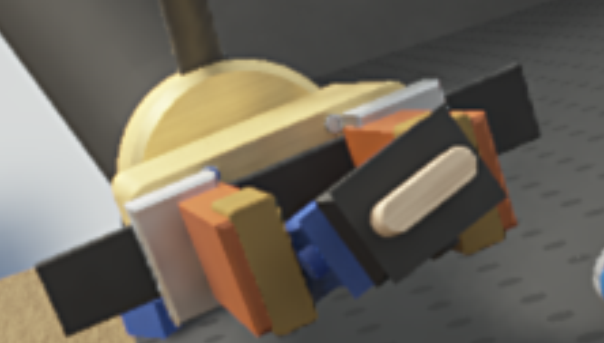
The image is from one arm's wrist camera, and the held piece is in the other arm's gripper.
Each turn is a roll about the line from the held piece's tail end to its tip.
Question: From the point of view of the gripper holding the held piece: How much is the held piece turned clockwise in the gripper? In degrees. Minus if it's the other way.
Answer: 15
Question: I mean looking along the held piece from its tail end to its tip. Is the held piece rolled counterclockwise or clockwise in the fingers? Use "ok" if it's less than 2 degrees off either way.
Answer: clockwise
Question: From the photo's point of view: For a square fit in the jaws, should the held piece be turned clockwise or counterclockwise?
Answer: clockwise
